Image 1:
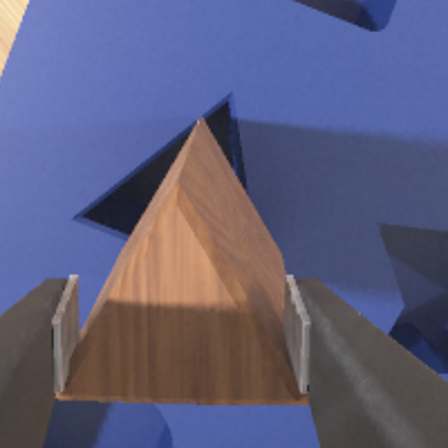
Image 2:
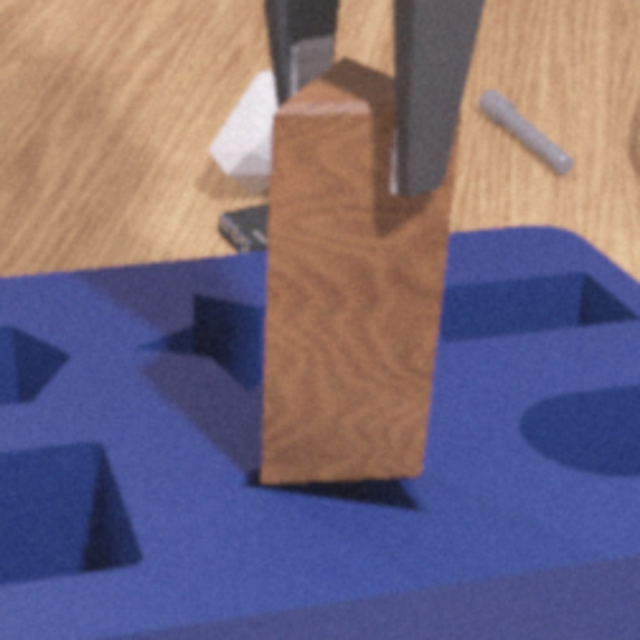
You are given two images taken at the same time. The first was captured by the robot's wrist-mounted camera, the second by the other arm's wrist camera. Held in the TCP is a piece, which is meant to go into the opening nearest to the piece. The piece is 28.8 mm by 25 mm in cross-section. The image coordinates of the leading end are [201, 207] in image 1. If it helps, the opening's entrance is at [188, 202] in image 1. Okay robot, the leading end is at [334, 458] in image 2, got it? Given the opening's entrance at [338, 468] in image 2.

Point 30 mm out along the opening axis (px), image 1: [190, 247]
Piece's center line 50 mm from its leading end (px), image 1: [186, 288]
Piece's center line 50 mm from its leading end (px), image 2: [351, 198]
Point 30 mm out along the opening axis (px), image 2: [345, 315]
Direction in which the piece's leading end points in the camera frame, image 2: [-0.01, 0.79, 0.62]
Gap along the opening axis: 0.7 mm
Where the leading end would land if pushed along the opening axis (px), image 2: [334, 462]
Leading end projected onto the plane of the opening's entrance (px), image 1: [201, 206]
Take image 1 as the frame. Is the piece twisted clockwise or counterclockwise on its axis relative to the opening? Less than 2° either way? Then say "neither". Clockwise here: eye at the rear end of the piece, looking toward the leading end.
Counterclockwise
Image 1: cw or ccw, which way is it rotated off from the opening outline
ccw
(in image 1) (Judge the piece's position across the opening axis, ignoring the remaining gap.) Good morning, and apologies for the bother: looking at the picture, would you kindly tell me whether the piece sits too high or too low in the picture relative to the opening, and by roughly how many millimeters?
Too low, by 0.8 mm
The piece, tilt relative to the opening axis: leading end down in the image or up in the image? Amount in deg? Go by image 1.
Down, 1°
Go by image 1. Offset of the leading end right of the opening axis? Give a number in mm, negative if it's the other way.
2.3
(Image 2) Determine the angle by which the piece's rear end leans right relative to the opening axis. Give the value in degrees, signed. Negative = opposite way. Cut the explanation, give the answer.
1
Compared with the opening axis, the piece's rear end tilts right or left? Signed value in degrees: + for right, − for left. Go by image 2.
1
